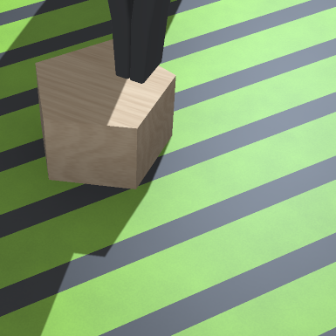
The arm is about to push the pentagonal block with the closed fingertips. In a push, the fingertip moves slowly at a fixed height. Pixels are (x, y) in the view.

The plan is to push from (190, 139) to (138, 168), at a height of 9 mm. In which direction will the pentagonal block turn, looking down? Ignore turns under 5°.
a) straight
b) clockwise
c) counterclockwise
b
